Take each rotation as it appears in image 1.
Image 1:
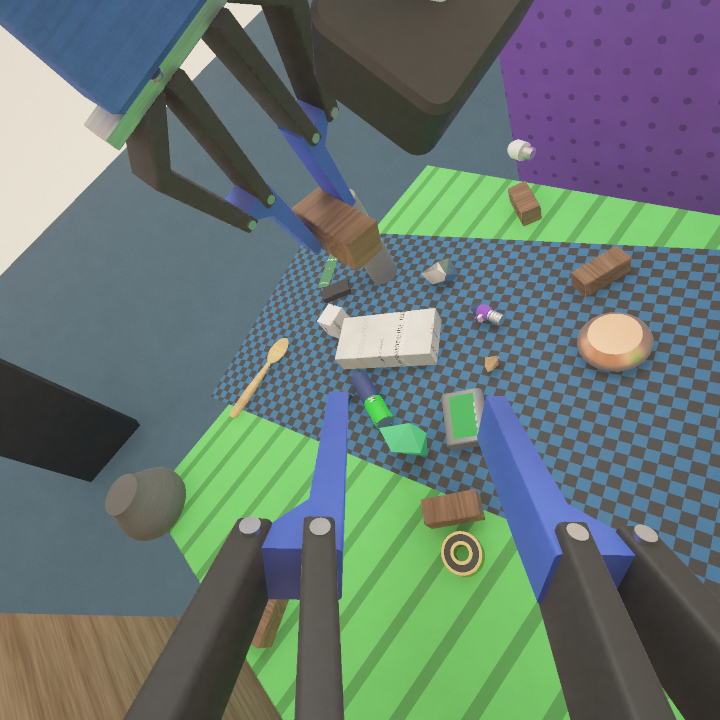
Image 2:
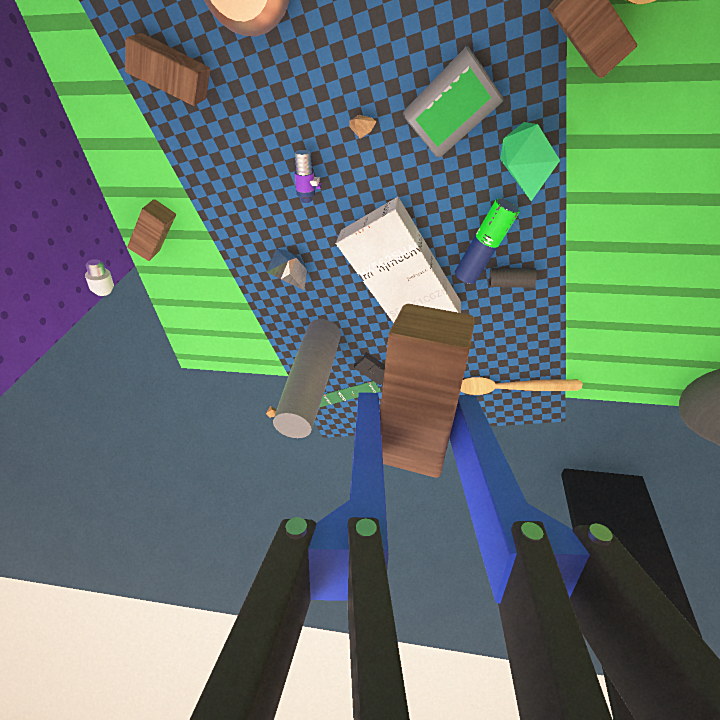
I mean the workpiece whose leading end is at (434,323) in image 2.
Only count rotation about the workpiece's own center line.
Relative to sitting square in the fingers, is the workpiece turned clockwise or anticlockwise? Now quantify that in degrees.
17 degrees clockwise
